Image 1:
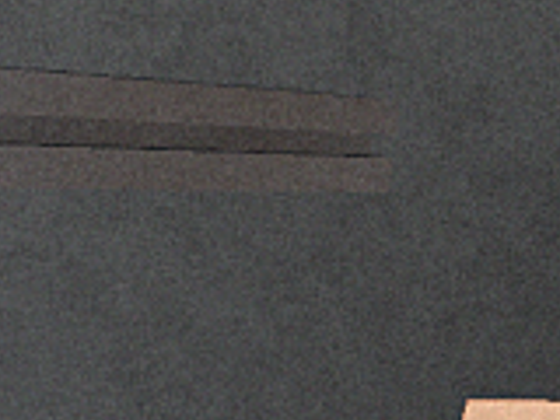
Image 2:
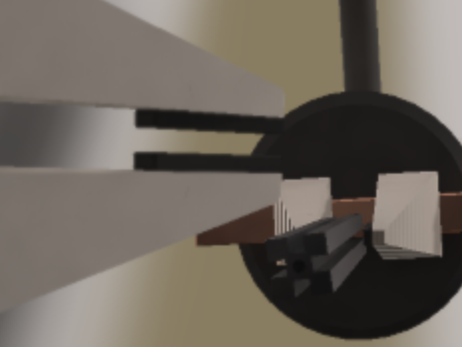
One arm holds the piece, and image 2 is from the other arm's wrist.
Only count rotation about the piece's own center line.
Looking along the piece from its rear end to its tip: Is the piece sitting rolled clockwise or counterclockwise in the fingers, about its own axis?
Clockwise

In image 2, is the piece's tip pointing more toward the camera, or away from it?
Toward
